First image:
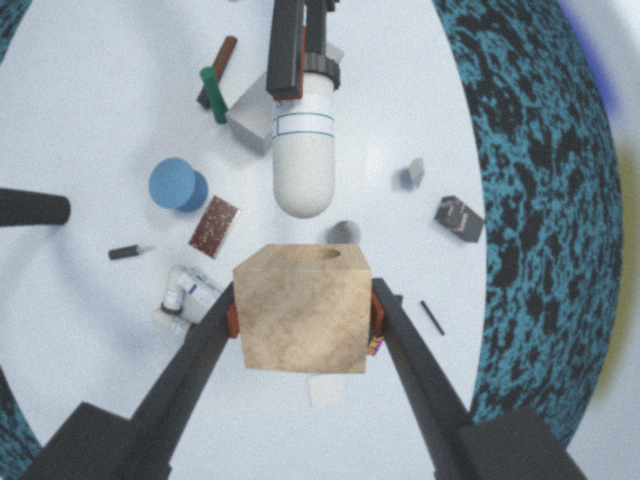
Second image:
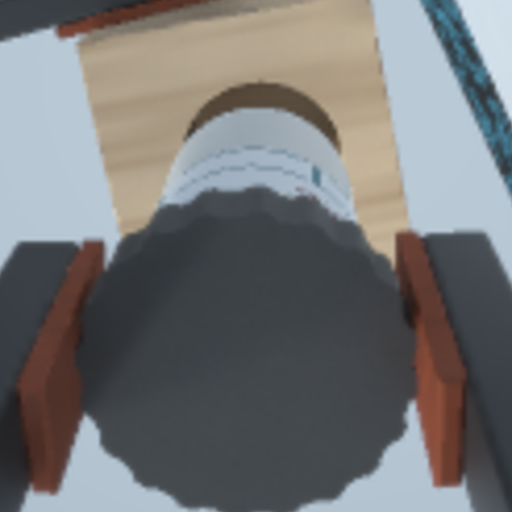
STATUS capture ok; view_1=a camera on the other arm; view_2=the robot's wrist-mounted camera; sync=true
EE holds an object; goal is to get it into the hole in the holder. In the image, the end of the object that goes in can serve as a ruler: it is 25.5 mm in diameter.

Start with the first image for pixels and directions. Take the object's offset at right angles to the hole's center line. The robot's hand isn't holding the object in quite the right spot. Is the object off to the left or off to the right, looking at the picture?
It's off to the left.
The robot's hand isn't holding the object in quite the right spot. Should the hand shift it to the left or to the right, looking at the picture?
It should shift it to the right.
